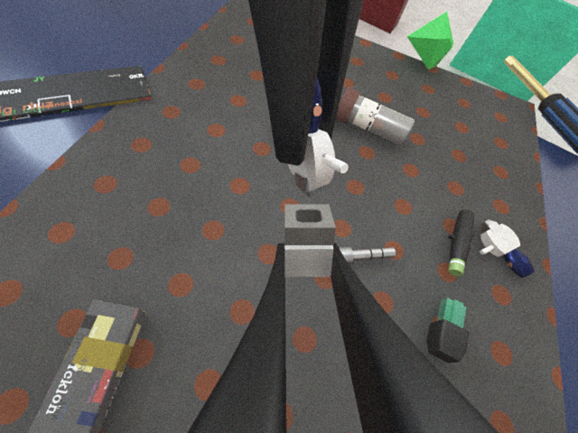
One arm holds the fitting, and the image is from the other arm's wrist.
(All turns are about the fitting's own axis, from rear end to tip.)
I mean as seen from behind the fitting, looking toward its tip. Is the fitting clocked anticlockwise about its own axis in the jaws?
No
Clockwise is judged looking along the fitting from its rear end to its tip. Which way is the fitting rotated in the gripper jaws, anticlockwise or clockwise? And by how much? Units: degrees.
Clockwise, 26 degrees
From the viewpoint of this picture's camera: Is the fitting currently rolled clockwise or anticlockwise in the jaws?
Clockwise
